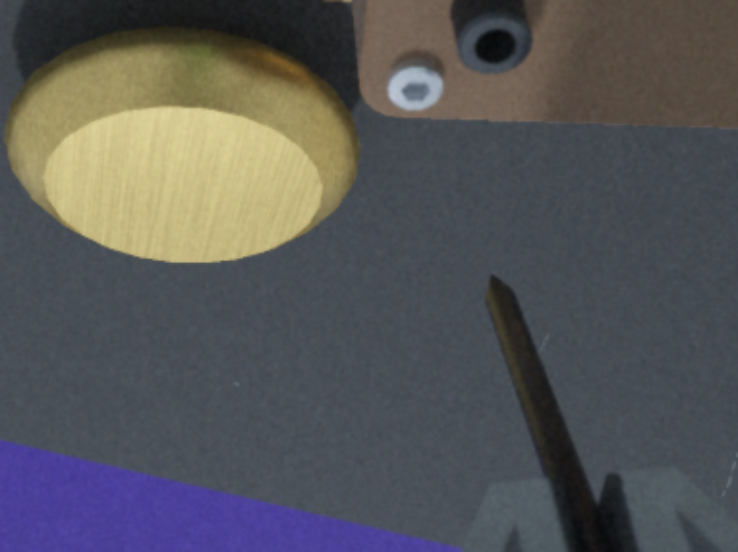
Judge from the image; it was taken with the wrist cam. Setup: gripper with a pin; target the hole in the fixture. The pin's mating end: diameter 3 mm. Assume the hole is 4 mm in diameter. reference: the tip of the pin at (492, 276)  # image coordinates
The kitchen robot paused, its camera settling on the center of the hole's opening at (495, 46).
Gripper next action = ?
Swing the pin's rear end 5° to the left and 20° further from the camera, pivoting on its leading end. Move the pin 4.8 mm to the right and 19.3 mm nearer to the camera. Then guide it straight in.
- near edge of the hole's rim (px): (492, 29)
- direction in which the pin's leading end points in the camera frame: [-0.16, -0.44, 0.88]
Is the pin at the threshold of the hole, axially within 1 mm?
no
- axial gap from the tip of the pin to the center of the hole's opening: 11.1 mm
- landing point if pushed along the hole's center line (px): (477, 197)
